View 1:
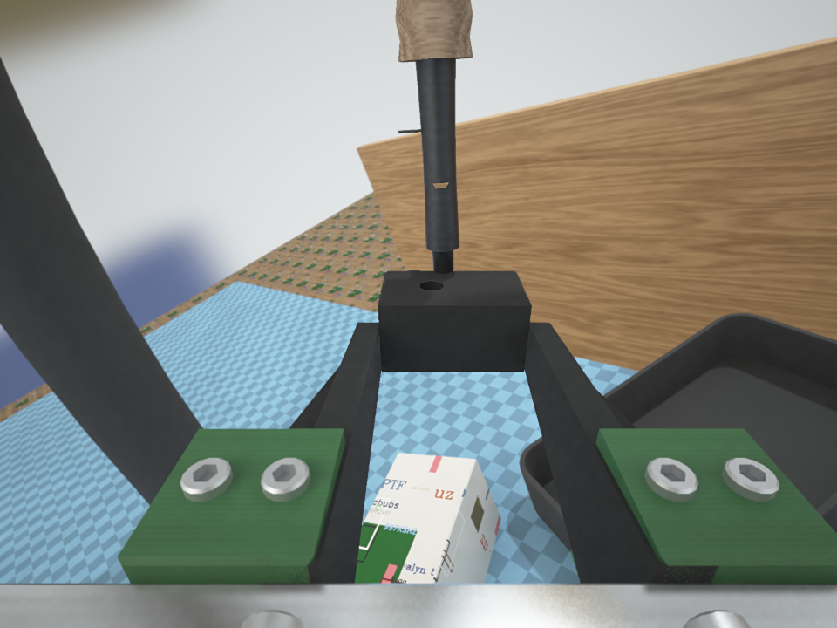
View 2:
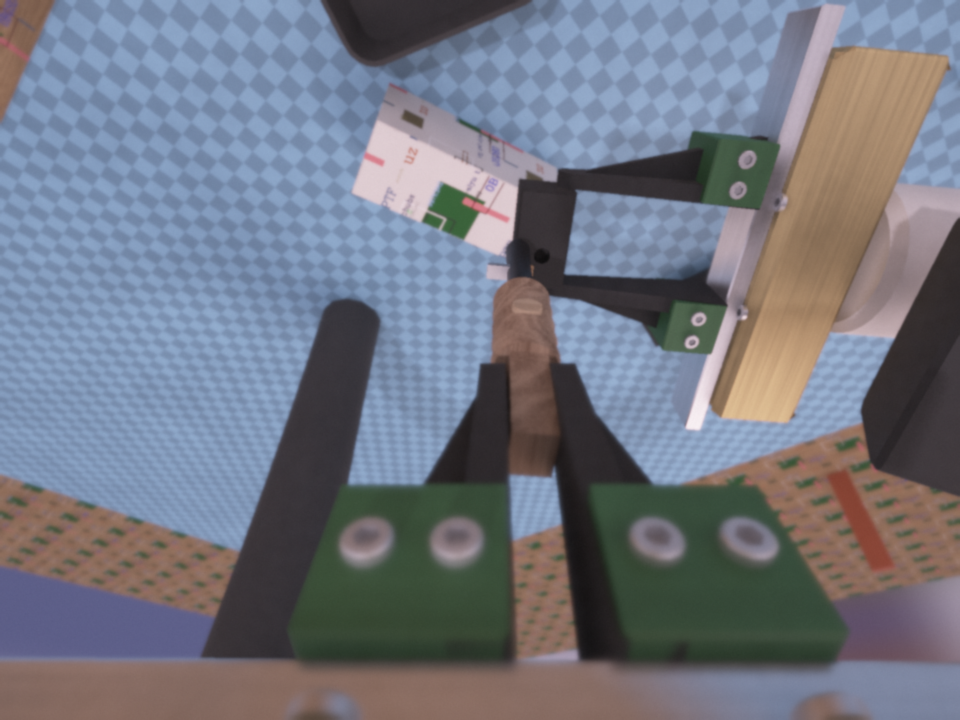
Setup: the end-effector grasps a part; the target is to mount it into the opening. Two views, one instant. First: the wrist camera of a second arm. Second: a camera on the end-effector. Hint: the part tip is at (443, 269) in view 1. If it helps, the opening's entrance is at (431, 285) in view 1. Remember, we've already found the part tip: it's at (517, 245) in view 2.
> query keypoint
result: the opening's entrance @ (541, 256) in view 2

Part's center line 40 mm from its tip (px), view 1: (435, 59)
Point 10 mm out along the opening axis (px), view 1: (431, 237)
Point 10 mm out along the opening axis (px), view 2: (544, 267)
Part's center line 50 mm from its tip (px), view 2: (522, 324)
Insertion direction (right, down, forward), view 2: [0.01, -0.48, 0.88]
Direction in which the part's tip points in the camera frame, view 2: [0.02, -0.53, 0.85]
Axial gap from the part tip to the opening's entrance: 0 mm
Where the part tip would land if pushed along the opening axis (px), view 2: (517, 245)
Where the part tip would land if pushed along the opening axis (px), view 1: (443, 270)
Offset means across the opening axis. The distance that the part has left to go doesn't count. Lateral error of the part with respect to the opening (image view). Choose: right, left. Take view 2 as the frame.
Left
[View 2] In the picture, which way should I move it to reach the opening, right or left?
right
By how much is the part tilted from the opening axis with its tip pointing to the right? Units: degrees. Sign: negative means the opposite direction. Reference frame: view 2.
+1
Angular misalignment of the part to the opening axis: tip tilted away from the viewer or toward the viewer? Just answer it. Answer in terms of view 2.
Toward
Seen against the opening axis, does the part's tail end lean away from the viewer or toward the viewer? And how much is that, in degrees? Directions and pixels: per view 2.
Away, 3 degrees
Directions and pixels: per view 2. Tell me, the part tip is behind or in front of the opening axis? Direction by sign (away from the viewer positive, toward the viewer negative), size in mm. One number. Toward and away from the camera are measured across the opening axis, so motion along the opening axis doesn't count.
-5
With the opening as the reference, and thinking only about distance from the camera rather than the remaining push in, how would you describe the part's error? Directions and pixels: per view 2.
Closer to the camera than the target
